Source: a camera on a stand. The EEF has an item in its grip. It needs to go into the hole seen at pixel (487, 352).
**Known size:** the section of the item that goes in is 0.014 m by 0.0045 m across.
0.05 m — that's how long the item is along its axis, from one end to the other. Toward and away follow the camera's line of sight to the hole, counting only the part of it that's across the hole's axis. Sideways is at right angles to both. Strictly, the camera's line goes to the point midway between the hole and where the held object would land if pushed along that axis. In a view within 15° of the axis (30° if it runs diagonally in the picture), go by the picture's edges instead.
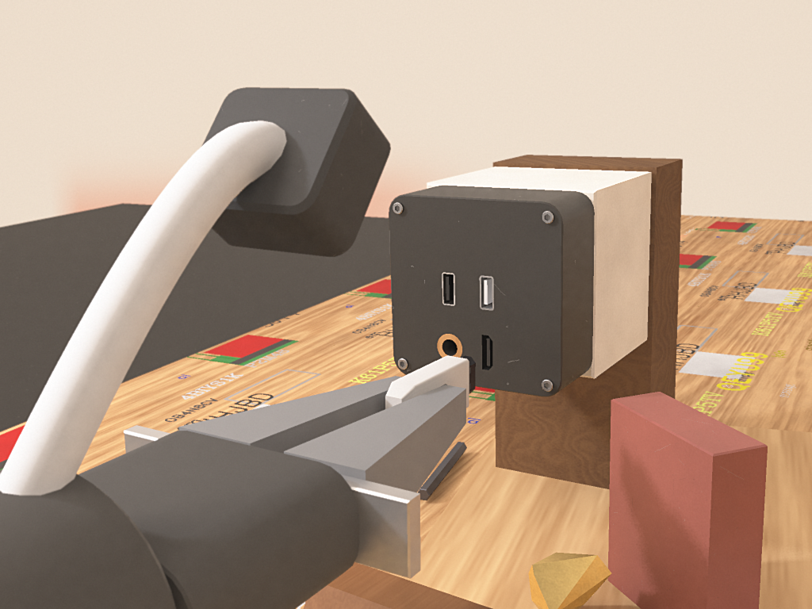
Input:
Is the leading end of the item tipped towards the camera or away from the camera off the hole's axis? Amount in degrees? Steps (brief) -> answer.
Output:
Leading end at (470, 374)
10 mm back along its center line: (456, 381)
If it were straight, that would be at (457, 382)
The difference has a component of 0.7 px away from the camera
At about 2.31 px/mm, that's 0.7 / 2.31 = 0.3 mm
Its rear end leans asin(0.3 / 10) = 2° that way, so its leading end points towards the camera
Answer: towards, 2°
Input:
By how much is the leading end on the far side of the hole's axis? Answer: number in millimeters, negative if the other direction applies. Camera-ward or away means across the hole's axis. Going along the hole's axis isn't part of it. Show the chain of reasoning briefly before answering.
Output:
Leading end at (470, 374), hole at (487, 352)
Gap along the axis ≈ 28.4 mm
Pushed straight in, it lands at (504, 354)
Its miss has a component of 13.9 px towards the camera
Scale that way ≈ 2.18 px/mm
Offset = 13.9 / 2.18 = 6.4 mm
Answer: -6.4
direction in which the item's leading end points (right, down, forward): [0.55, -0.21, 0.81]
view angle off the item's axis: 35°
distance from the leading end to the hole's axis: 7.6 mm
